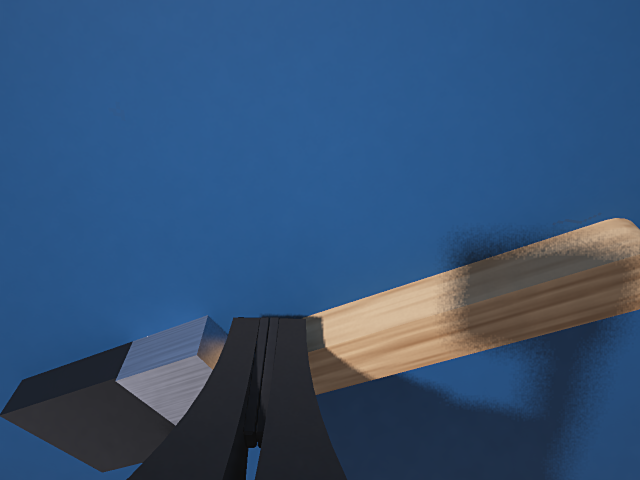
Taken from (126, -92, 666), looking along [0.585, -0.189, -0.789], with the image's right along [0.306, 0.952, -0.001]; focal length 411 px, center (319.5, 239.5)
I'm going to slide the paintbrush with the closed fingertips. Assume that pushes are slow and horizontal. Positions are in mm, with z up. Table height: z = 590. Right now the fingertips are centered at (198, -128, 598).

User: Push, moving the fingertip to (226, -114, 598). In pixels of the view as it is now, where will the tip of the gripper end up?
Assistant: (355, 377)

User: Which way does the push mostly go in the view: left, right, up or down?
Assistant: right

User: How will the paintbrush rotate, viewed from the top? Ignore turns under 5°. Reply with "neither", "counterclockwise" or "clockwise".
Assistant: clockwise

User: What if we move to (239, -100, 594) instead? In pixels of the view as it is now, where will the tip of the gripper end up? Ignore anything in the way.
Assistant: (408, 381)
